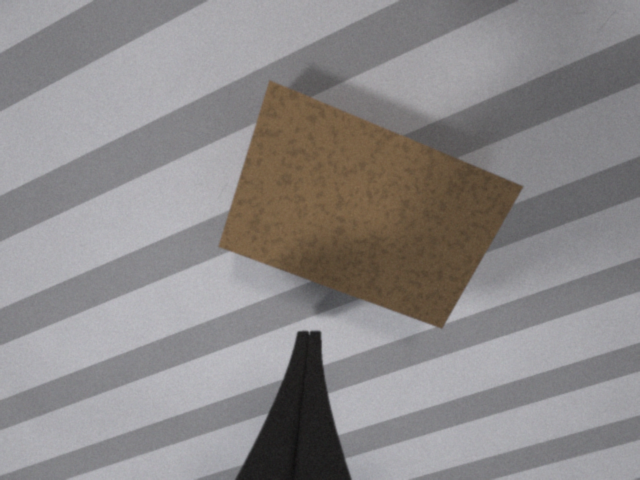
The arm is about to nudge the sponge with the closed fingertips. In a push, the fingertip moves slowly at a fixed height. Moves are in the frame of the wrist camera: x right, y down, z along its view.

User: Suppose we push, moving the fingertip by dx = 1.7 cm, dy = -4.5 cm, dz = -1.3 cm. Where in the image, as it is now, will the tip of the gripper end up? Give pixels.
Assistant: [351, 233]

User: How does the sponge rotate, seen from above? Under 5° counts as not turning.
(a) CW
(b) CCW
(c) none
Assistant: c

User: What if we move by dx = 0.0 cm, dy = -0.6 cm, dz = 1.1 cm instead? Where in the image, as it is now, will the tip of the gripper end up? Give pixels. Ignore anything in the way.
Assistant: [310, 315]

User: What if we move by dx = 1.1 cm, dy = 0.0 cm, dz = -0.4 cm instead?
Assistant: [334, 338]
